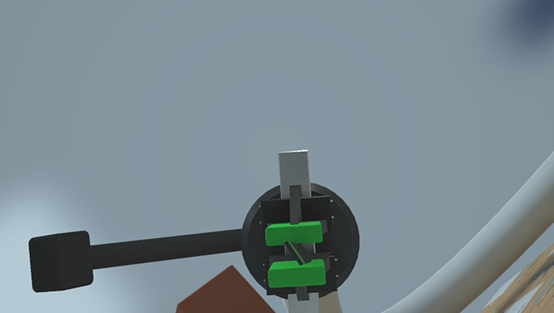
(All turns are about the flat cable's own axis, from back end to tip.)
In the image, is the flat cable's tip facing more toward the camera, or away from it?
toward
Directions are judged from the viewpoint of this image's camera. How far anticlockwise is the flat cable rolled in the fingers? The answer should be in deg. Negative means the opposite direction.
32.1
